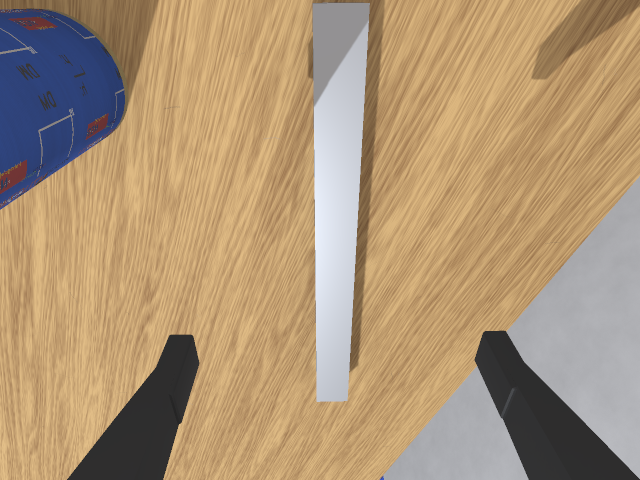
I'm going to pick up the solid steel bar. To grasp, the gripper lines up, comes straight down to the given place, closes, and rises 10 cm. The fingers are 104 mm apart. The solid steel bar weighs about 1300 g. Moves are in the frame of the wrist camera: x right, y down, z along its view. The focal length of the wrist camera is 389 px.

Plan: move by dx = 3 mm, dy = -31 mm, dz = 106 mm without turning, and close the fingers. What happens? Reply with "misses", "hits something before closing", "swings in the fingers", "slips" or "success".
success
